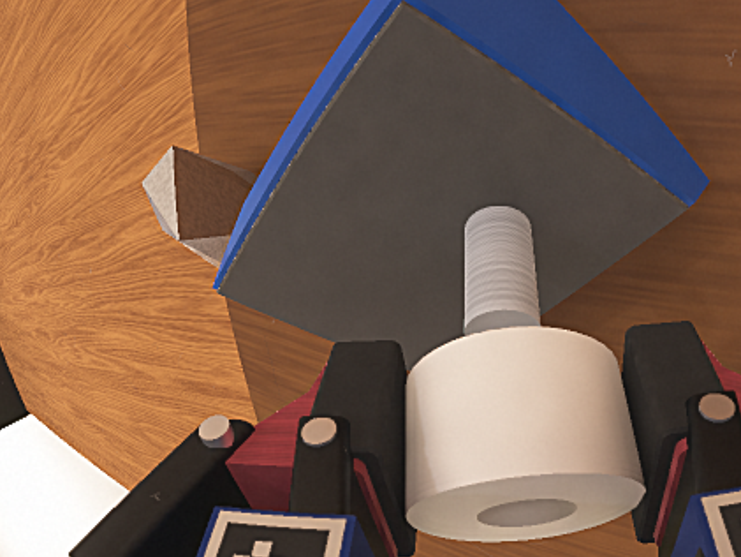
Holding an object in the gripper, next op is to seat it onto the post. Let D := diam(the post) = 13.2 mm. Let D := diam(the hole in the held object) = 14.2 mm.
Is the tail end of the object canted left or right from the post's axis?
Right

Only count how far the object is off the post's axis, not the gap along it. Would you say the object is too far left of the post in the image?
No

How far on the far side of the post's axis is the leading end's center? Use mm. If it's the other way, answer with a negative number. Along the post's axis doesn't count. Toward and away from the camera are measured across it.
-1.7

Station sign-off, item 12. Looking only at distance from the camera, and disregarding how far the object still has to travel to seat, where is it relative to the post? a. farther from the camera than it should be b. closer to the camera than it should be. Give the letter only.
b
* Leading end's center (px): (513, 386)
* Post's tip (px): (502, 332)
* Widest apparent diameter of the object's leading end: 213 px
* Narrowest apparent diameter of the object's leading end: 103 px
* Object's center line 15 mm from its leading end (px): (522, 475)
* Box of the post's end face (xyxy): [464, 309, 541, 353]
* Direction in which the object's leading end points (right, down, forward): [-0.09, -0.74, 0.66]
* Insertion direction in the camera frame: [-0.04, -0.74, 0.67]
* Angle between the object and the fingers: 19°
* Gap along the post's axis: 11.5 mm
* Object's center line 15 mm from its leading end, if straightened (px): (518, 475)
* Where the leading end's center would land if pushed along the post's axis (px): (509, 326)
